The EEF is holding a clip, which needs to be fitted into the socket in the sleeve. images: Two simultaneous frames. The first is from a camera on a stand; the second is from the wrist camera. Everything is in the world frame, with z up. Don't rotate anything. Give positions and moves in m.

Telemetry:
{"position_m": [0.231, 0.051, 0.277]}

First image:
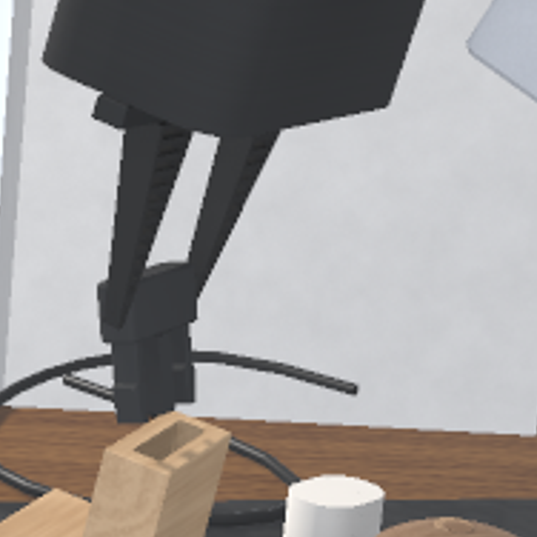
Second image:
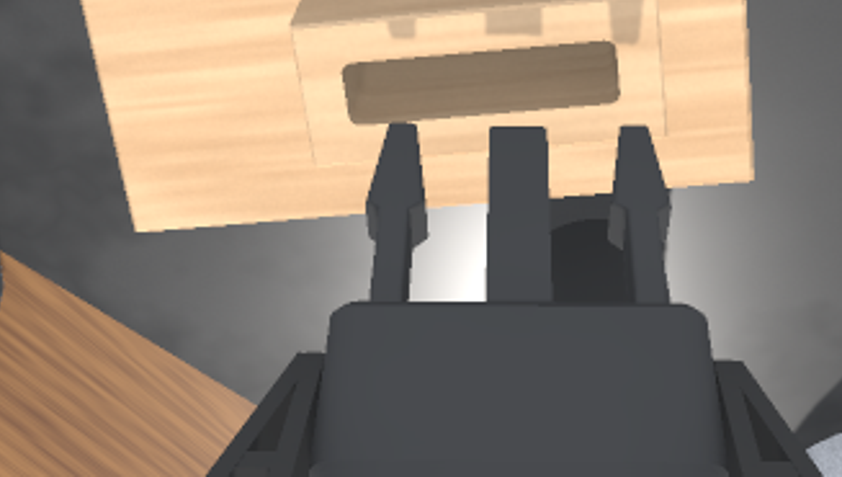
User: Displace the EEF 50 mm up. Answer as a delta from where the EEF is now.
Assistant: [0.000, 0.000, 0.050]
